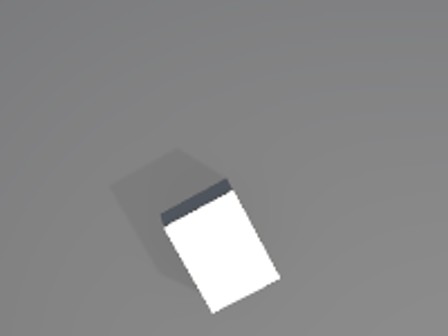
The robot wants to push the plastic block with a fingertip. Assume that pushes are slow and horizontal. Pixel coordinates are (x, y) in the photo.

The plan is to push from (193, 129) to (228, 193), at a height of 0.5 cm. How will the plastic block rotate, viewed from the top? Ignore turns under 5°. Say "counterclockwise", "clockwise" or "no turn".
clockwise
